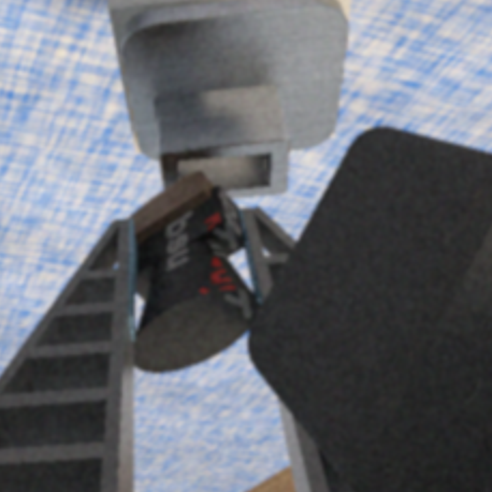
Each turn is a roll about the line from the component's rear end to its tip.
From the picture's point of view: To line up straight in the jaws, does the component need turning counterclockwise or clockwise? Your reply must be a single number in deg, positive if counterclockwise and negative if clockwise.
-32

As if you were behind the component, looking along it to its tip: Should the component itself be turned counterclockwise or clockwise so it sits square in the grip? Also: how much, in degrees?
32 degrees clockwise

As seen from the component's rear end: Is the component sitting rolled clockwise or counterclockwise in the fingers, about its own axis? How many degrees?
32 degrees counterclockwise

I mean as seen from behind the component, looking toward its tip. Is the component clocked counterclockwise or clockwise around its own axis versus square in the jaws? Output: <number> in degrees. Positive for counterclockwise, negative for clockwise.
+32
